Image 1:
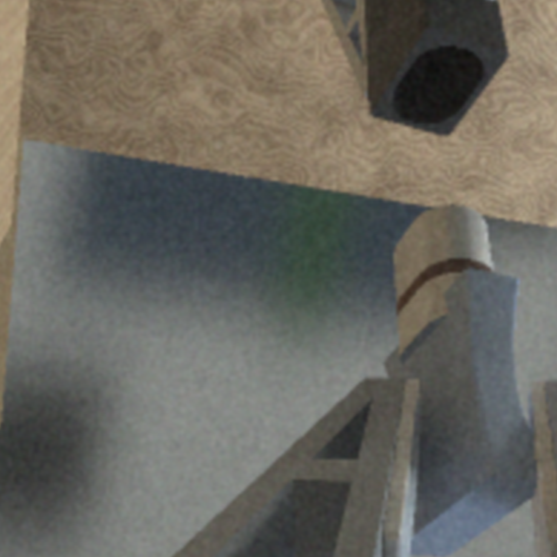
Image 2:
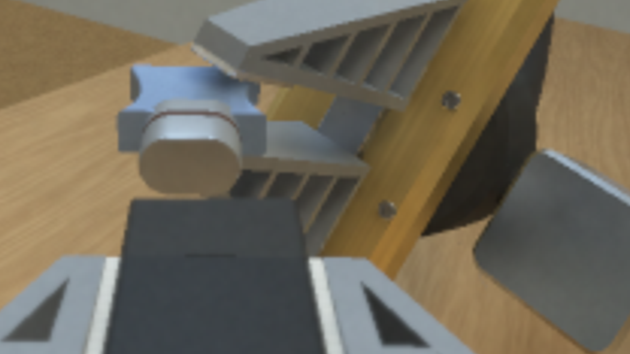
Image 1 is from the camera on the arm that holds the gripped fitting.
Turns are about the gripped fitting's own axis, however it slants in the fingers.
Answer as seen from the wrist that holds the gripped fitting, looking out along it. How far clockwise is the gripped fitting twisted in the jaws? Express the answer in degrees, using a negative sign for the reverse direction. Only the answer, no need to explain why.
28
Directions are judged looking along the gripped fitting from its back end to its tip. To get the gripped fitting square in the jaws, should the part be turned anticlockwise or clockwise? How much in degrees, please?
anticlockwise, 28°
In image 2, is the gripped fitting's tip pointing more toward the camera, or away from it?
toward
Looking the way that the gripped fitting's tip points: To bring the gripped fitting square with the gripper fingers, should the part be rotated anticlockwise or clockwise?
anticlockwise
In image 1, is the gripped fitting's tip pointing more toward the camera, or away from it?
away
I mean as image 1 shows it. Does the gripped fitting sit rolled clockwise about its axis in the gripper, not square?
yes
